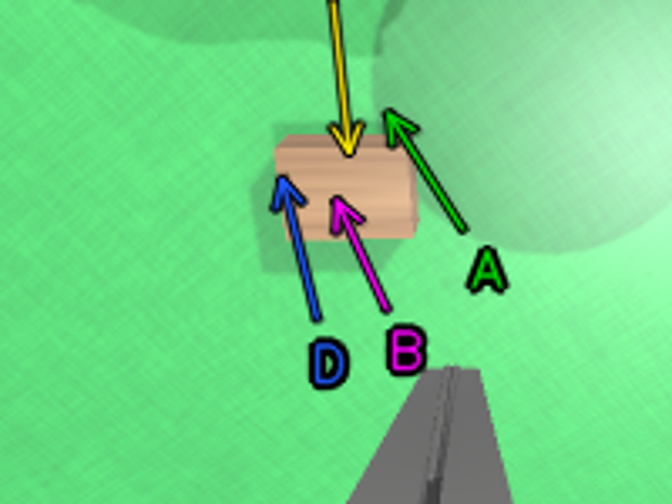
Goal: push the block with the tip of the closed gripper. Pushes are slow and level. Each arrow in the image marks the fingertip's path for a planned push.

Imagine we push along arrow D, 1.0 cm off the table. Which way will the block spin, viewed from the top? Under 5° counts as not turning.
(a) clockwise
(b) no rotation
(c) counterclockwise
a
